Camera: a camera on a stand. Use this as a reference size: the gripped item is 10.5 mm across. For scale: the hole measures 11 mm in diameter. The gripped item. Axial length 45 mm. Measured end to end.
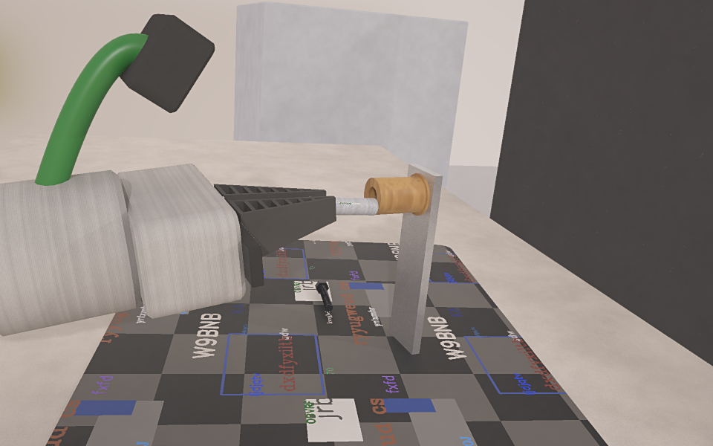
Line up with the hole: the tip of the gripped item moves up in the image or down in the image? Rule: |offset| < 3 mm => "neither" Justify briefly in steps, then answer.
Tip at (374, 206), hole at (372, 196)
Gap along the axis ≈ 0.6 mm
Pushed straight in, it lands at (375, 206)
Its miss has a component of 10.6 px down in the image
Scale that way ≈ 1.63 px/mm
Offset = 10.6 / 1.63 = 6.5 mm
Answer: up
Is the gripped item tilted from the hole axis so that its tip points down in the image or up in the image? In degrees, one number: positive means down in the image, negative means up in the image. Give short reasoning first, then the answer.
Tip at (374, 206)
20 mm back along its center line: (345, 206)
If it were straight, that would be at (344, 208)
The difference has a component of 1.9 px up in the image
At about 1.68 px/mm, that's 1.9 / 1.68 = 1.1 mm
Its rear end leans asin(1.1 / 20) = 3° that way, so its tip points down in the image
Answer: 3
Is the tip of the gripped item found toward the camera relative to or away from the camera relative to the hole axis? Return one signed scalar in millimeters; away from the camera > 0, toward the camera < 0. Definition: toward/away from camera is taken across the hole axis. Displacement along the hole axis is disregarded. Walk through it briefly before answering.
Tip at (374, 206), hole at (372, 196)
Gap along the axis ≈ 0.6 mm
Pushed straight in, it lands at (375, 206)
Its miss has a component of 2.6 px toward the camera
Scale that way ≈ 0.74 px/mm
Offset = 2.6 / 0.74 = 3.5 mm
Answer: -3.5
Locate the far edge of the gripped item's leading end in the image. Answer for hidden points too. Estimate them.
(370, 206)
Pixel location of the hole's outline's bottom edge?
(372, 205)
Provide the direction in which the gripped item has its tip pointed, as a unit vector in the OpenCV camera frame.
[0.87, 0.00, 0.49]
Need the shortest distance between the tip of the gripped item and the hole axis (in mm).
7.3
